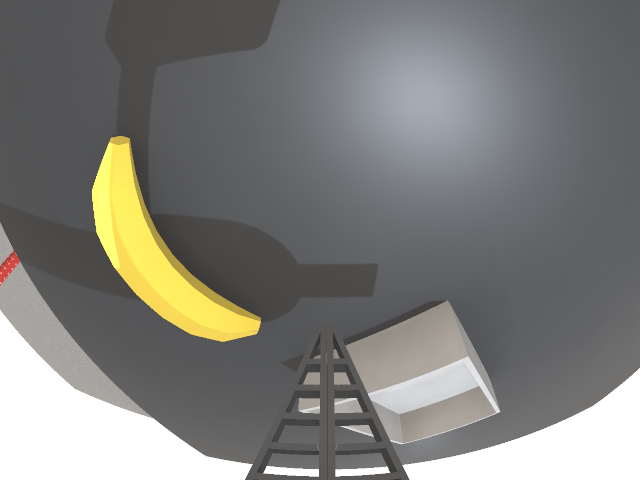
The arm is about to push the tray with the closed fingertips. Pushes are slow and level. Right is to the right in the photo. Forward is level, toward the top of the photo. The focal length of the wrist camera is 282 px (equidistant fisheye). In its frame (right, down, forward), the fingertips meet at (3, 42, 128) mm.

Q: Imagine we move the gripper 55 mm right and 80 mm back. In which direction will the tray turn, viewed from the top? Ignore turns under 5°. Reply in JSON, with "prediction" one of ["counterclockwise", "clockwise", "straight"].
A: {"prediction": "straight"}

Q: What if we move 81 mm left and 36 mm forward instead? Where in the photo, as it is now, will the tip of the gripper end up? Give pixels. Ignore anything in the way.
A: (141, 268)
